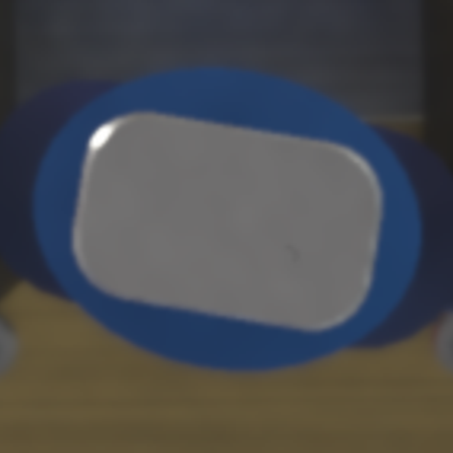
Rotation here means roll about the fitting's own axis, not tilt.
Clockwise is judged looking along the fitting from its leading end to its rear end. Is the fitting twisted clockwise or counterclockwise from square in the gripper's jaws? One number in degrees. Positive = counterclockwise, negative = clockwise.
-10.4

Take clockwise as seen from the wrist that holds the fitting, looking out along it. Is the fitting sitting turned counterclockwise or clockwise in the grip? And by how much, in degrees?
10.4 deg counterclockwise

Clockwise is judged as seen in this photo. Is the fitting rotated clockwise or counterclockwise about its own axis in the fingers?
clockwise
